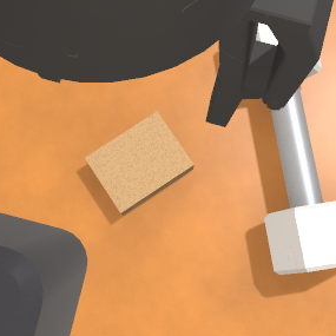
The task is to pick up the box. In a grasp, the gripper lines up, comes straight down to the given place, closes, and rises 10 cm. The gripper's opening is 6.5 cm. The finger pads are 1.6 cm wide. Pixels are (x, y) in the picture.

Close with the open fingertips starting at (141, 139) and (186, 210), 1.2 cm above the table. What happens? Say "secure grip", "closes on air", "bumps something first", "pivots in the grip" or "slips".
bumps something first
